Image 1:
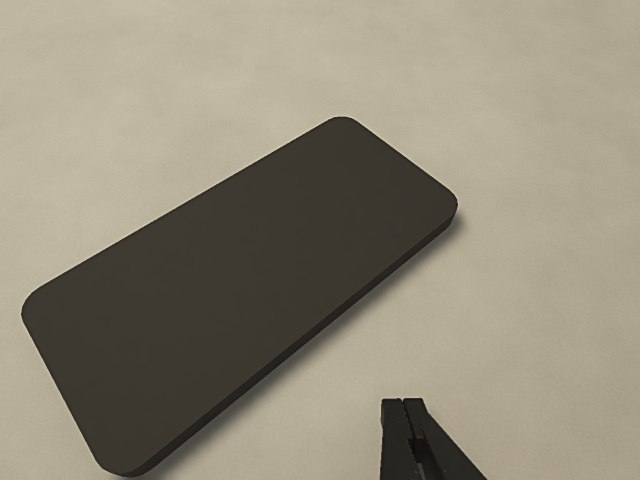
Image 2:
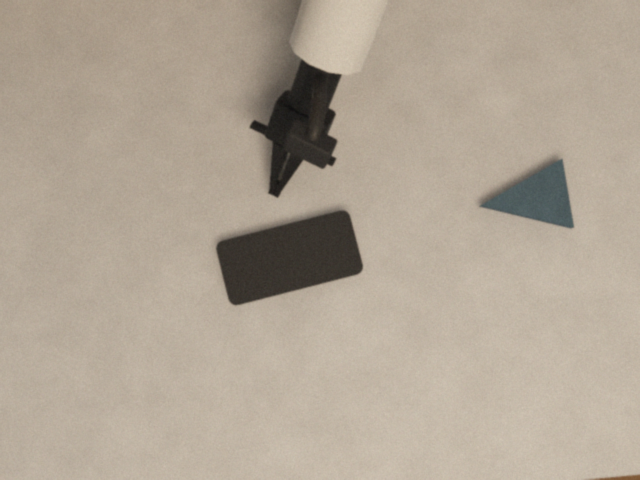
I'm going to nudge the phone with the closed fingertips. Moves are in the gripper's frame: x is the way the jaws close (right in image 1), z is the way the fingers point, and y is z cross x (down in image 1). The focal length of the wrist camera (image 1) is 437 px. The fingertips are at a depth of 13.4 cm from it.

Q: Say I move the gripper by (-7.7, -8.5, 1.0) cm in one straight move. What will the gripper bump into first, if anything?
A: Nothing

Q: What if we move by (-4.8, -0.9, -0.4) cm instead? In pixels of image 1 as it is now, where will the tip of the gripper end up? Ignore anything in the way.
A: (240, 397)
